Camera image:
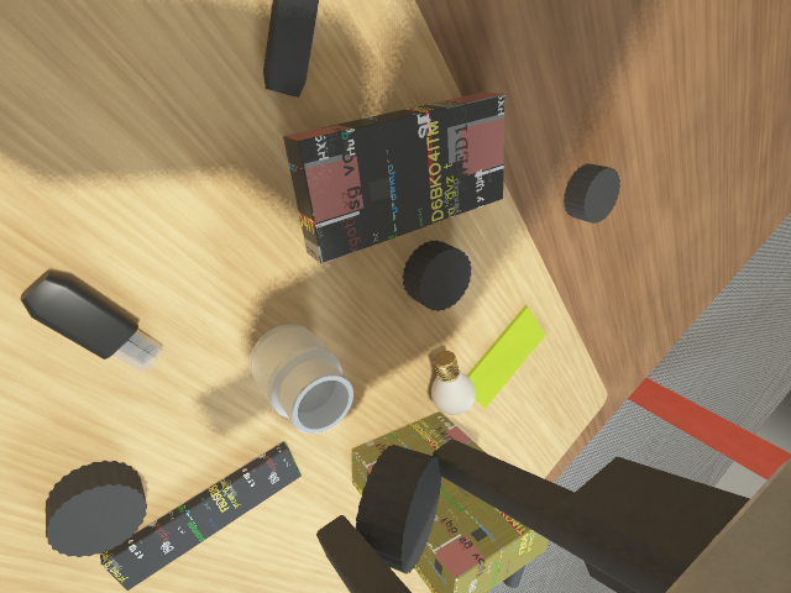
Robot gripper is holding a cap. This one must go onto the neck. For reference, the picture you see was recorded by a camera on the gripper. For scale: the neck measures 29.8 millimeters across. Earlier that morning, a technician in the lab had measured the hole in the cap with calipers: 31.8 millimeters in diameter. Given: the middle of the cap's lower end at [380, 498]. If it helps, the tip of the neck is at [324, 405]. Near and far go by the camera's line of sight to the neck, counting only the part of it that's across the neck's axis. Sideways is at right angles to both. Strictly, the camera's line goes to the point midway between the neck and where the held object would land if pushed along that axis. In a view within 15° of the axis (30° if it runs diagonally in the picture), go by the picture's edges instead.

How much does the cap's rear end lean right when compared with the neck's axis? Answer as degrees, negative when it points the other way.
30
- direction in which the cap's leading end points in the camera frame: [-0.91, -0.14, 0.39]
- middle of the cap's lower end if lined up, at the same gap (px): [393, 490]
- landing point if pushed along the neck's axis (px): [312, 410]
